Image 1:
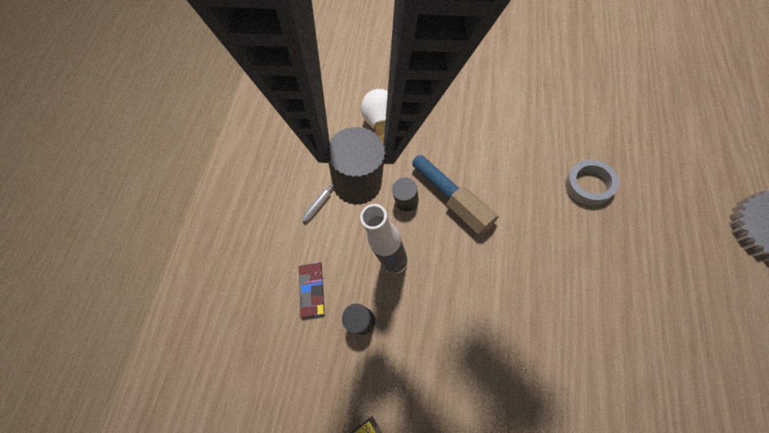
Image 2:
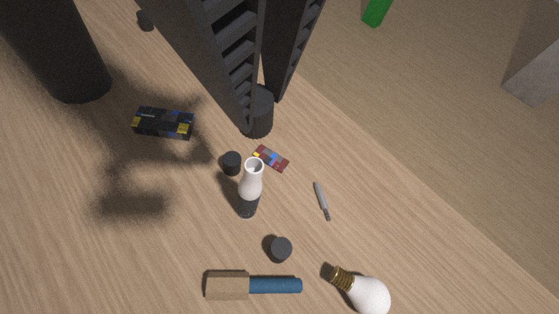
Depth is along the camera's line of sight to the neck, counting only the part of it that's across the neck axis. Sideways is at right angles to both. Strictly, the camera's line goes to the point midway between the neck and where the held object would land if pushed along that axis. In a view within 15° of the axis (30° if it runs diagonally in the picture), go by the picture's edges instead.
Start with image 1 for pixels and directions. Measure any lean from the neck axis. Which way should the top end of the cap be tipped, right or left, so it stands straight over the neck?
It should be tipped left.

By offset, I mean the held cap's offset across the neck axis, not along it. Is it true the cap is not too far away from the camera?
Yes
